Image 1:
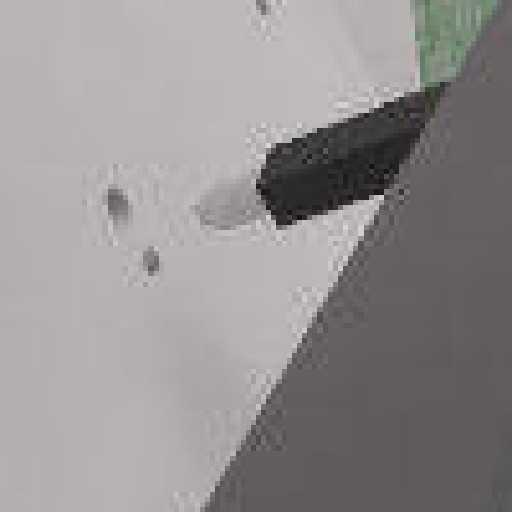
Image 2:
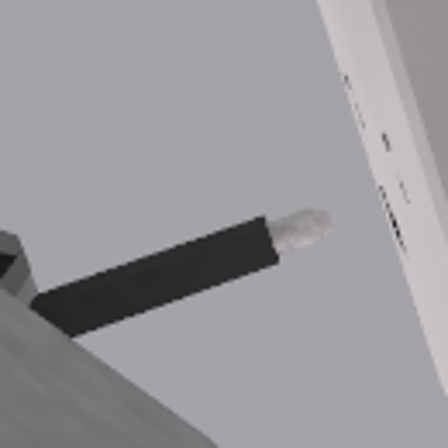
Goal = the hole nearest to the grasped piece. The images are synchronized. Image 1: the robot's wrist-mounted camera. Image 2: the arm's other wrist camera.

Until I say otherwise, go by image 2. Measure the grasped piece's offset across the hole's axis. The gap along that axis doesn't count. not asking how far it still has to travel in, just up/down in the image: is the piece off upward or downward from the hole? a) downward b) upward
a
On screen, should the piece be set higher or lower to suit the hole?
higher
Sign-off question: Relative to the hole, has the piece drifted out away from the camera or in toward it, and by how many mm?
In toward the camera, 4.8 mm
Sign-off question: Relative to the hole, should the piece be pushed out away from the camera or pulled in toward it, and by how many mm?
Out away from the camera, 4.8 mm
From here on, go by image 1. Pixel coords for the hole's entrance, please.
(119, 211)
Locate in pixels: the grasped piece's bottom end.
(201, 214)
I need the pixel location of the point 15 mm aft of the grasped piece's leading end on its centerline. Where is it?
(382, 148)
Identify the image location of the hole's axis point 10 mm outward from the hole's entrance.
(235, 171)
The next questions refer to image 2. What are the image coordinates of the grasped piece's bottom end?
(330, 218)
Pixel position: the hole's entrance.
(402, 185)
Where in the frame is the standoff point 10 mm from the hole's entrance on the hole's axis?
(309, 216)
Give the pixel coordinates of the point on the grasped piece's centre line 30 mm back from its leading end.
(50, 317)
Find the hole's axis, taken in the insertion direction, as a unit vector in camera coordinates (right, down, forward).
[0.95, -0.32, -0.07]
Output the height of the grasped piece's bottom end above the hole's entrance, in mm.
8.0 mm
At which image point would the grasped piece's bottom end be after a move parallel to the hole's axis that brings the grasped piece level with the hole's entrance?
(406, 192)
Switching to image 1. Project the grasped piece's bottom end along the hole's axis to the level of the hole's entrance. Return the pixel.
(106, 247)
